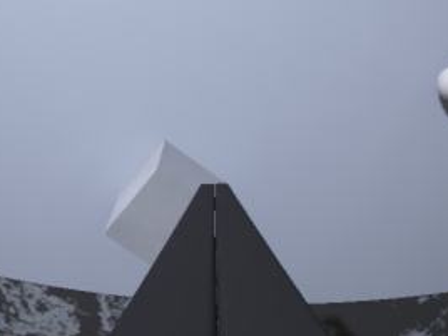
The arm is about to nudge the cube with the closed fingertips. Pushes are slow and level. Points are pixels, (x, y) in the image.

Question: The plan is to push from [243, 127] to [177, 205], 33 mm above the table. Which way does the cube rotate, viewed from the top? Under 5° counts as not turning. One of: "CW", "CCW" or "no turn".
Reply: no turn
